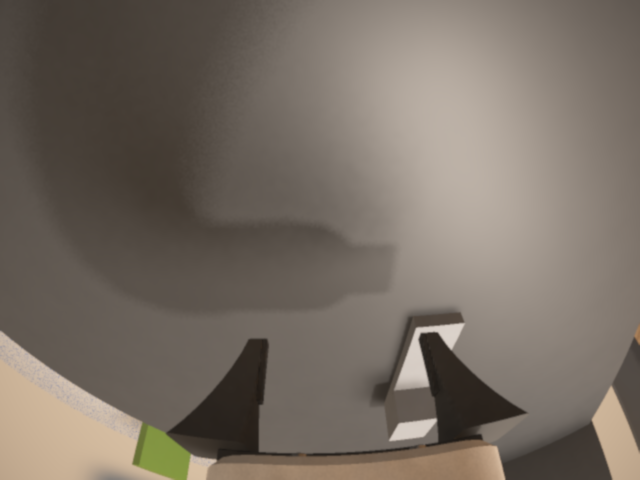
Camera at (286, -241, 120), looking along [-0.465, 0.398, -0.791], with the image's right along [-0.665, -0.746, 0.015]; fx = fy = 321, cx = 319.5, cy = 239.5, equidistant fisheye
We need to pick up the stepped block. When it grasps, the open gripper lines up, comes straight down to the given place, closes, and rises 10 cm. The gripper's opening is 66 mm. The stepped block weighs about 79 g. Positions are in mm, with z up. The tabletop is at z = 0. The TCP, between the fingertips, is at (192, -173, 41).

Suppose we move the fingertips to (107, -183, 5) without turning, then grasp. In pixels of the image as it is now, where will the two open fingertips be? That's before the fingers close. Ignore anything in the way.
(383, 341) and (475, 332)

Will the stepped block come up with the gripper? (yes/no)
yes
